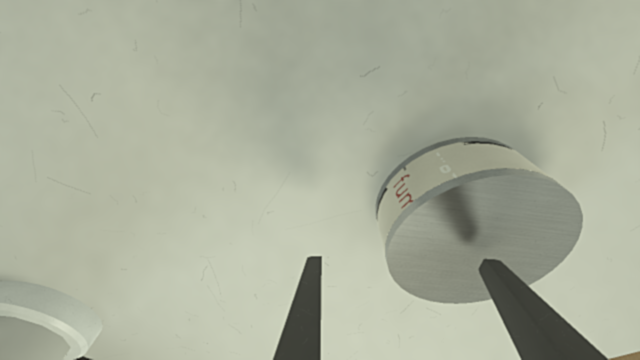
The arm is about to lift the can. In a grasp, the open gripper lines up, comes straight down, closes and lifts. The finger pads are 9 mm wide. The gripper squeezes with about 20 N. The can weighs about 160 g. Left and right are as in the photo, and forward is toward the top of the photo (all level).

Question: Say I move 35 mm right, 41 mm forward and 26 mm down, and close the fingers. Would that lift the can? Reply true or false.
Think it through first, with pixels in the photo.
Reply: Open fingertips: [402, 152] and [564, 154]
Their height above the table: 18 mm
Way in: clear.
The fingers overlap it by 17 mm from their tips.
They only catch its edge, so the first finger pushes it aside.
Answer: false
